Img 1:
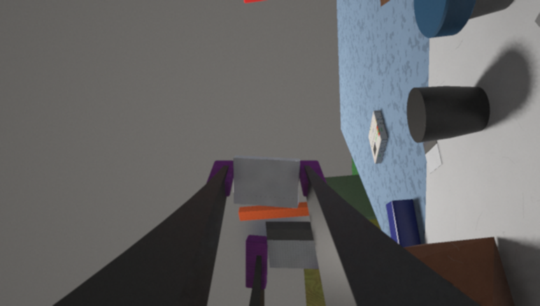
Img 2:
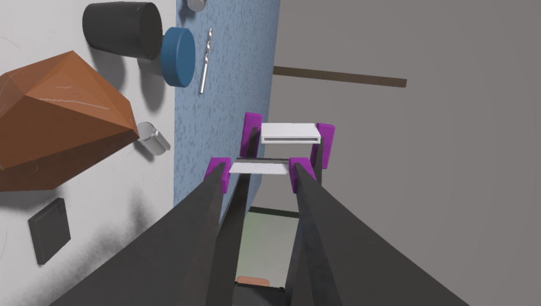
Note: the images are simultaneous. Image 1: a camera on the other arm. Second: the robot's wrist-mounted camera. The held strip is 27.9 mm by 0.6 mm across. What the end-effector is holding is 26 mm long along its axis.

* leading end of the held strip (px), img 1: (294, 221)
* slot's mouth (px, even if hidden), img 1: (265, 204)
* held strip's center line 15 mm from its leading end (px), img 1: (296, 248)
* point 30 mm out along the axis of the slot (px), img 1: (264, 258)
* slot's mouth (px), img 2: (290, 139)
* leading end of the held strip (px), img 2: (262, 158)
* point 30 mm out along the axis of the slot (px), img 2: (296, 160)
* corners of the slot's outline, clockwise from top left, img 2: (264, 138), (317, 138), (317, 141), (264, 141)
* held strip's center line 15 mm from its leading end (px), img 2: (260, 166)
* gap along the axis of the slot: 3.9 mm
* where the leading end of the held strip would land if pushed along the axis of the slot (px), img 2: (262, 155)
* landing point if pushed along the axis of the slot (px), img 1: (294, 214)
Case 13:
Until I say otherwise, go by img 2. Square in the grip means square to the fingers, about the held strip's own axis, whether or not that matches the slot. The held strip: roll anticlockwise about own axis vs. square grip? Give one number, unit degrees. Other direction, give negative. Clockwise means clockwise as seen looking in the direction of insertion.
-0.3
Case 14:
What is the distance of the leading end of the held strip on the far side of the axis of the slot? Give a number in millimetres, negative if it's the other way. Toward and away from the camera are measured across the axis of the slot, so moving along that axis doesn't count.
7.2
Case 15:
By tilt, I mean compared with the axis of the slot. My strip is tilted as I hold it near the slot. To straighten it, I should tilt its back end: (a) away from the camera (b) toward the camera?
a
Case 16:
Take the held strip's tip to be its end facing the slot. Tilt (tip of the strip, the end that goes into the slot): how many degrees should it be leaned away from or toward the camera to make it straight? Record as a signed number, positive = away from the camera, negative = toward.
-7.3°
